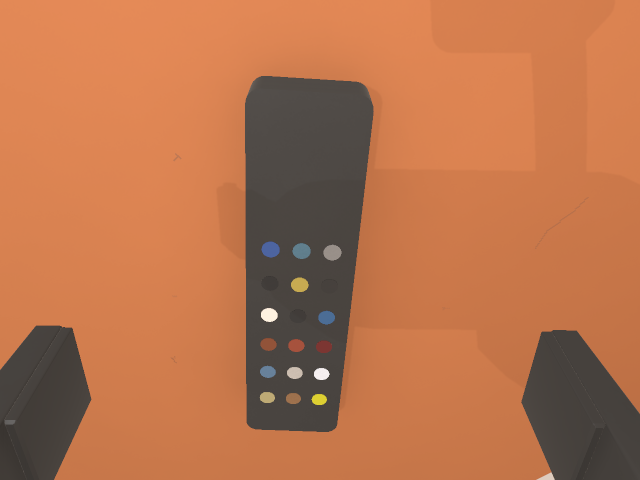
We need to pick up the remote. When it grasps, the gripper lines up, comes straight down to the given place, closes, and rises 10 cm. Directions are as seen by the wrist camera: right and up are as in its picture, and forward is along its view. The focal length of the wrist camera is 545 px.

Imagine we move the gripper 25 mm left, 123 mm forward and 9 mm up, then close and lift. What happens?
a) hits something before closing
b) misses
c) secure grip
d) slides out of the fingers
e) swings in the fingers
c

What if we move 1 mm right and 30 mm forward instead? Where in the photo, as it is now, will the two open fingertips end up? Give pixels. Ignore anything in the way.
(135, 337) and (488, 340)
